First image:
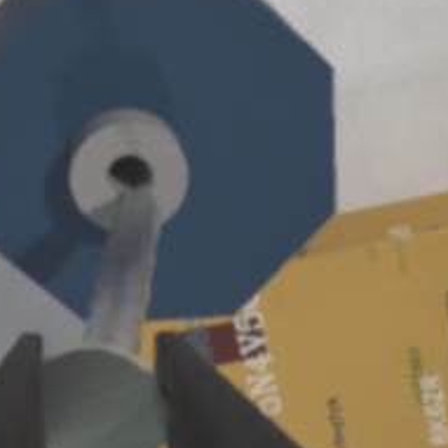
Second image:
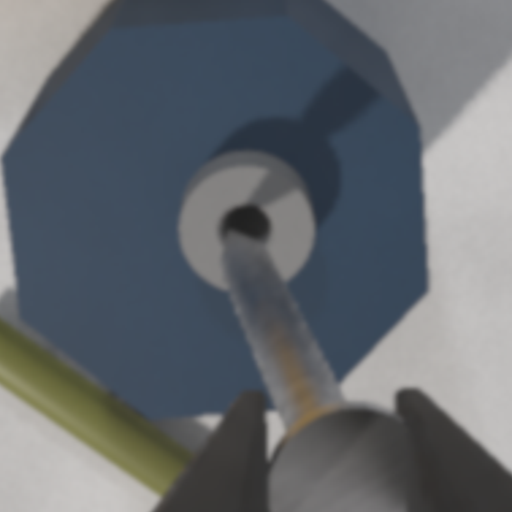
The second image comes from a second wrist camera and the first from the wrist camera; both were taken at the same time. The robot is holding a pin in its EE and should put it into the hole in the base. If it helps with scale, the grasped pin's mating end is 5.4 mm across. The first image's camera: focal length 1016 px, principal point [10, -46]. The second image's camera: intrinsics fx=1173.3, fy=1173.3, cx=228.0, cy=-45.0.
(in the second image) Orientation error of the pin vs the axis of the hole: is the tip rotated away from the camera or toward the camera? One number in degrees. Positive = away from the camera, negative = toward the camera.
1

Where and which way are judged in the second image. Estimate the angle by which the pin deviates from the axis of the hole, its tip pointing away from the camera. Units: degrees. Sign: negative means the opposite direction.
1

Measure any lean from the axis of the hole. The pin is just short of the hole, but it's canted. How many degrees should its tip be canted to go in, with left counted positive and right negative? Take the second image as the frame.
-11°

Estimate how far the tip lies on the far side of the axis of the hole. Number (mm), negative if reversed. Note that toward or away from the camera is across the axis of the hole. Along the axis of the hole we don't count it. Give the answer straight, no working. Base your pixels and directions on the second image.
-0.3
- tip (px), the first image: [143, 185]
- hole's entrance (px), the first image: [129, 178]
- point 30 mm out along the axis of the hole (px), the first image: [159, 298]
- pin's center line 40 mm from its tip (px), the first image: [106, 369]
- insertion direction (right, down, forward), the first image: [0.01, -0.18, 0.98]
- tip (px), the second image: [230, 233]
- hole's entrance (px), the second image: [246, 230]
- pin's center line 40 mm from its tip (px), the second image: [325, 434]
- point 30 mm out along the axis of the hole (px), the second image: [246, 372]
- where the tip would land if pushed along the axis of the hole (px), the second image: [231, 227]
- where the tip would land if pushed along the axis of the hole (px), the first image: [142, 180]
